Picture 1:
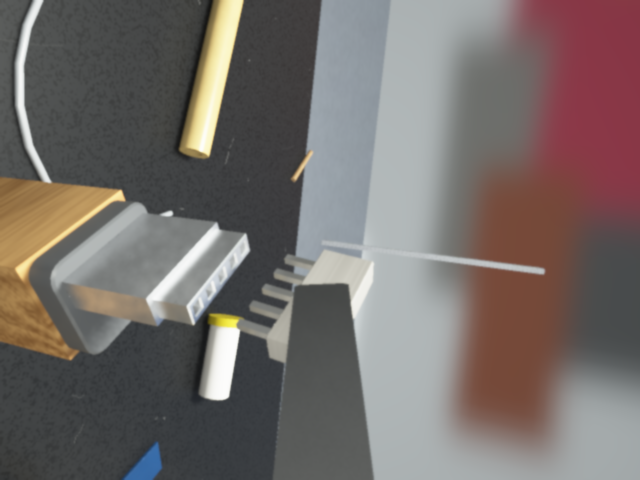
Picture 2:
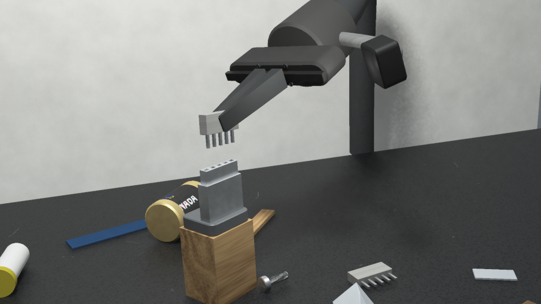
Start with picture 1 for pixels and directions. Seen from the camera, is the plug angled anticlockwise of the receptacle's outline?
Yes
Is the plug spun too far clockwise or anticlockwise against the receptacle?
anticlockwise
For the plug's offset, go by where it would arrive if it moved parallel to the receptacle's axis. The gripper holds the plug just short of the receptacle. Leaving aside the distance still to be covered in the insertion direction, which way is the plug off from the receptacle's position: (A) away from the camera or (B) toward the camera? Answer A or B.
B
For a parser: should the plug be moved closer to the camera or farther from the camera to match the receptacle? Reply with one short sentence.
It should be moved farther from the camera.
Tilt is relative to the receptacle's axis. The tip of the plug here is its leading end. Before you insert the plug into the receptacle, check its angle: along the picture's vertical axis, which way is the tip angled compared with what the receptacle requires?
Up
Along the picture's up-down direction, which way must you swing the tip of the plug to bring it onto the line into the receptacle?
Downward
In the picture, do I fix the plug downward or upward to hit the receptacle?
Fix it upward in the picture.
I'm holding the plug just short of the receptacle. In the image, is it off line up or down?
down
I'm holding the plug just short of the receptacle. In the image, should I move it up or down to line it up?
up
